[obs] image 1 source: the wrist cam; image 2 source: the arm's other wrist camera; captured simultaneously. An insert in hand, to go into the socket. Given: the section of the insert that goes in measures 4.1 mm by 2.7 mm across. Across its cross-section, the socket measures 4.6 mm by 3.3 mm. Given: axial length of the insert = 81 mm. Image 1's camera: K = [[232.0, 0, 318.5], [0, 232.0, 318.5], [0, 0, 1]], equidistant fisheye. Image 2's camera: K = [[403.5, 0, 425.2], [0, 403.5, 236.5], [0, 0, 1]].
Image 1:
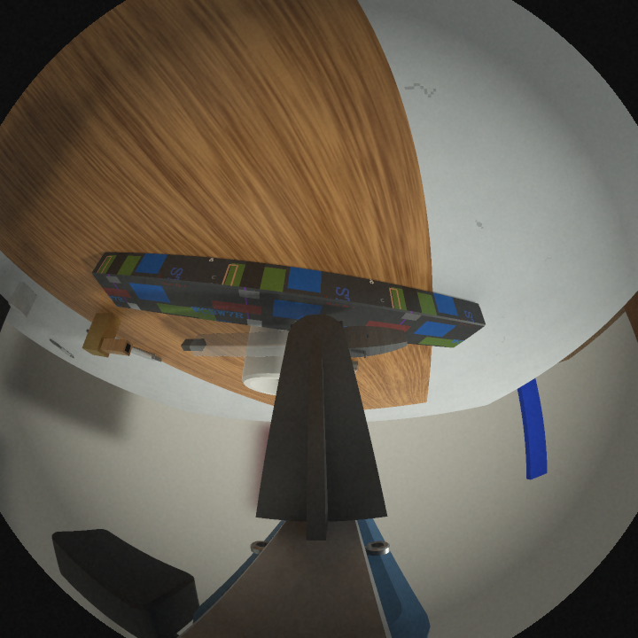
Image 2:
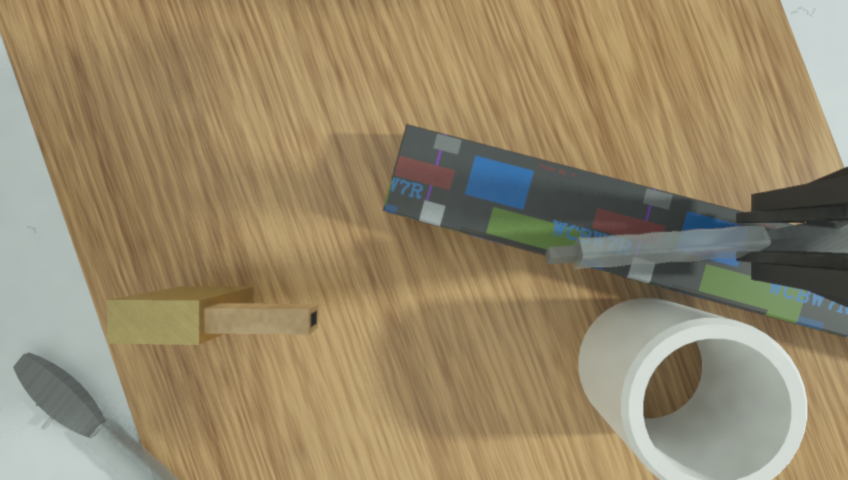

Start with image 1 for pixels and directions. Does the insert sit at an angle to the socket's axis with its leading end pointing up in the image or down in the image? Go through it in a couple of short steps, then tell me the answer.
Leading end at (184, 344)
50 mm back along its center line: (308, 342)
If it were straight, that would be at (310, 347)
The difference has a component of 4.6 px up in the image
At about 3.08 px/mm, that's 4.6 / 3.08 = 1.5 mm
Its back end leans asin(1.5 / 50) = 2° that way, so its leading end points down in the image
Final answer: down

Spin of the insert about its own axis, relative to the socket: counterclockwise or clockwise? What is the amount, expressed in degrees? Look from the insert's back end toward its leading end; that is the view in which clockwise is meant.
25 degrees clockwise

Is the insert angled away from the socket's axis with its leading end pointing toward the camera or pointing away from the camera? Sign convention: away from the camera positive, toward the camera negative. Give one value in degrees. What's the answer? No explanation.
4

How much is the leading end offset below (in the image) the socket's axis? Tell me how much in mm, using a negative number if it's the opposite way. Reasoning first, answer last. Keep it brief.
Leading end at (184, 344), socket at (127, 347)
Gap along the axis ≈ 57.3 mm
Pushed straight in, it lands at (107, 339)
Its miss has a component of 6.2 px up in the image
Scale that way ≈ 1.83 px/mm
Offset = 6.2 / 1.83 = 3.4 mm
Final answer: -3.4

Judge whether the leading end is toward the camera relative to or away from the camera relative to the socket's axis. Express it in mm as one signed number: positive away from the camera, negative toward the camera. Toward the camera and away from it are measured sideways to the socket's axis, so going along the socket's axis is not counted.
-16.1

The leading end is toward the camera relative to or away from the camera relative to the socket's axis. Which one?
toward

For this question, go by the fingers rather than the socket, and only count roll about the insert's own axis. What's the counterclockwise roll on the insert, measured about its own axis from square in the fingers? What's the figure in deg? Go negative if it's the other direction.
-25
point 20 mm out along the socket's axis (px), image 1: (149, 349)
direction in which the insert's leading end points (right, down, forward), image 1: [-0.99, 0.05, 0.14]
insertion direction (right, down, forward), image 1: [-1.00, 0.01, 0.08]
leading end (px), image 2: (547, 255)
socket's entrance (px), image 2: (313, 318)
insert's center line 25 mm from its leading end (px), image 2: (656, 248)
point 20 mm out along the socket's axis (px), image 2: (392, 319)
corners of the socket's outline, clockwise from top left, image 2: (310, 314), (316, 310), (316, 323), (310, 327)
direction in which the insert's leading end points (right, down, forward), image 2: [-1.00, 0.07, 0.05]
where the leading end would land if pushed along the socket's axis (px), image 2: (309, 255)
